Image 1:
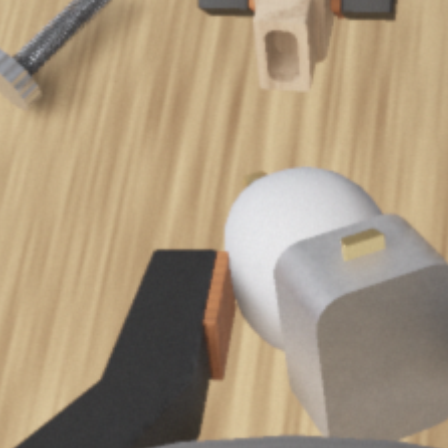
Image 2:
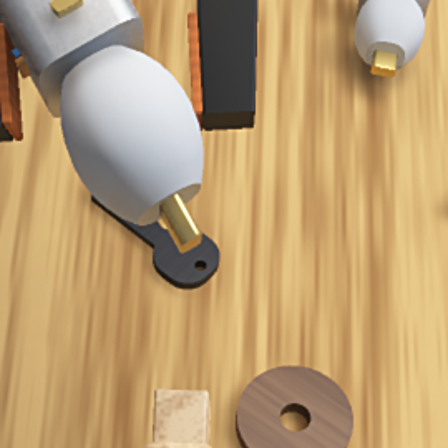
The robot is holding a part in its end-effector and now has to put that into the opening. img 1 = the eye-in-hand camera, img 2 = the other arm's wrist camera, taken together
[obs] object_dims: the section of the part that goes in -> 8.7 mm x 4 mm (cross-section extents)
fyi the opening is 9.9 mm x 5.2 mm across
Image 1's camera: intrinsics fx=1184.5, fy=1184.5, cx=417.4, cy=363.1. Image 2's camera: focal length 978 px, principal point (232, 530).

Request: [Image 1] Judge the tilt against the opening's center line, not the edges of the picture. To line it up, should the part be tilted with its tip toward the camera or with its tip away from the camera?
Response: Tilt it 22.7° with its tip toward the camera.
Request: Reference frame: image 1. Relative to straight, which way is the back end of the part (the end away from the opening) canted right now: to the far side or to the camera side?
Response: Camera side
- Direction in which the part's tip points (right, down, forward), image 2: [0.49, 0.86, 0.12]
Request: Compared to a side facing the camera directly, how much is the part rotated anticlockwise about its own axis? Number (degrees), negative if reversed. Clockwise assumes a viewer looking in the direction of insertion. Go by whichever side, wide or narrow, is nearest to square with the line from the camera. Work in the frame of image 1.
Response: -26.6
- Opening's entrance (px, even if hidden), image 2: (183, 400)
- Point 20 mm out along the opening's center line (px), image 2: (189, 279)
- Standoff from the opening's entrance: 27.6 mm
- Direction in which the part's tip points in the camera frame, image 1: [-0.46, -0.55, 0.70]
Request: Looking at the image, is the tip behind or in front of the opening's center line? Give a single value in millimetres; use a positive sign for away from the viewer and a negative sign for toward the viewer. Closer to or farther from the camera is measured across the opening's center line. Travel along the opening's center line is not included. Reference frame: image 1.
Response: +3.7
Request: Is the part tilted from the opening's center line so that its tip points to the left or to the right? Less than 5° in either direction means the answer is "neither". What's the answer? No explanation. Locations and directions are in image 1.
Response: Left
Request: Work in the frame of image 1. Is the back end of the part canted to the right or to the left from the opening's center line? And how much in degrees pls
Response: Right, 26.9°
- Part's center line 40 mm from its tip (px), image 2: (68, 22)
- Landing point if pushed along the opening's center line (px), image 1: (285, 77)
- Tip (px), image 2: (191, 244)
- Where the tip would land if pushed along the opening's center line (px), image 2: (184, 406)
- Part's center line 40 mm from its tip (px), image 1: (379, 345)
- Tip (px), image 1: (257, 197)
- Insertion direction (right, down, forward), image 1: [0.08, -0.78, 0.62]
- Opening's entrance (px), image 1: (282, 57)
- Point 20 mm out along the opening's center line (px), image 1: (262, 142)
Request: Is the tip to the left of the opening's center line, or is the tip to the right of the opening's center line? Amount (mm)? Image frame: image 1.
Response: Right, 1.1 mm
